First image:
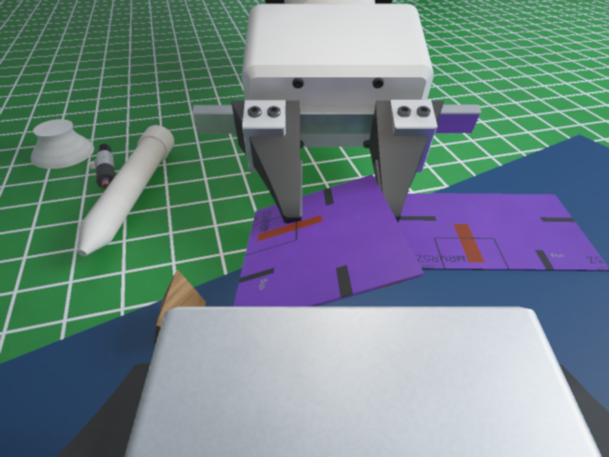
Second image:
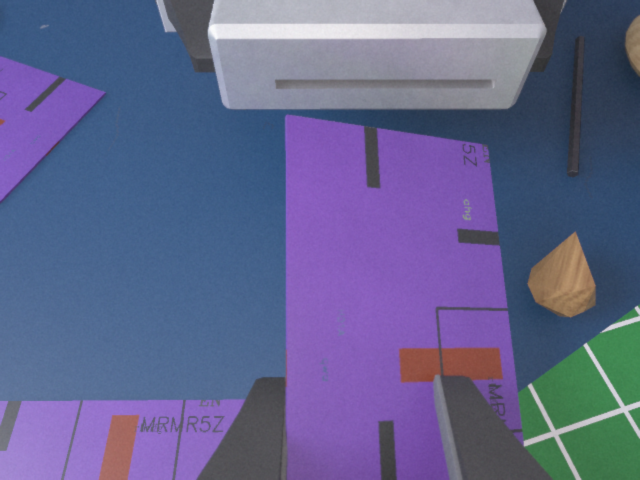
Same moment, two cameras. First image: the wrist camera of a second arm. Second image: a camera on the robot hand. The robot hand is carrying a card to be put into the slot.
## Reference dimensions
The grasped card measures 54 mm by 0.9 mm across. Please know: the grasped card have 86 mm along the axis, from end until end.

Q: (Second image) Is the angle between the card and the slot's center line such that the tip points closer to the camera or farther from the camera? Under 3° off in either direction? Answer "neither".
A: closer

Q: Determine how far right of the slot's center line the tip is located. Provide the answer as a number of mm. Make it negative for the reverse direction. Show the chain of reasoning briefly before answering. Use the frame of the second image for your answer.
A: Tip at (393, 131), slot at (385, 84)
Gap along the axis ≈ 13.4 mm
Pushed straight in, it lands at (388, 94)
Its miss has a component of 1.9 px right
Scale that way ≈ 3.97 px/mm
Offset = 1.9 / 3.97 = 0.5 mm
Answer: 0.5

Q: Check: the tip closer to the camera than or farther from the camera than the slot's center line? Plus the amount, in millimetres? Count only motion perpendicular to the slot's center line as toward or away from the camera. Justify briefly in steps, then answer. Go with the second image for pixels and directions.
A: The second image: tip at (393, 131), slot at (385, 84)
The first image: tip at (323, 303), slot at (331, 340)
Let g be the gap along the axis, d the offset away from the second image's camera, and s the offset to the right in the second image
s ≈ 0.5 mm
In the second image it looks 11.2 mm out along the axis: 0.63 g + 0.78 d = 11.2
In the first image it looks 9.5 mm out along the axis: 0.84 g - 0.52 d + 0.16 s = 9.5
Solving: g = 13.4 mm, d = 3.5 mm
Answer: farther, 3.5 mm

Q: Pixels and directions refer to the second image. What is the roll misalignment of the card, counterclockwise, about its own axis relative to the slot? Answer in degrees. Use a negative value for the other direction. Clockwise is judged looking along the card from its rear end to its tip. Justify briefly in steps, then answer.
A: Across its tip, its midline runs from (292, 115) to (481, 144)
Matched to the slot, that would run from (288, 132) to (498, 129)
So it's rolled about 18° clockwise
Answer: -18

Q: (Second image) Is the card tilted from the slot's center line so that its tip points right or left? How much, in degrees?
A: right, 3°

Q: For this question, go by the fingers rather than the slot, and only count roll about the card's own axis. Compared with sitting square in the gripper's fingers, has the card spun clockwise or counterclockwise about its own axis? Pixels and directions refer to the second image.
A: clockwise
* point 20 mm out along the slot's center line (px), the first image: (328, 276)
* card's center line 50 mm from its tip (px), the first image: (316, 226)
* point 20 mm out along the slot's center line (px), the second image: (392, 140)
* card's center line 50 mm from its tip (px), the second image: (407, 340)
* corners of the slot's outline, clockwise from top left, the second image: (274, 79), (497, 79), (493, 88), (275, 88)
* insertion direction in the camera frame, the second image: [-0.01, -0.83, 0.55]
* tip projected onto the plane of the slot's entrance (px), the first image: (325, 347)
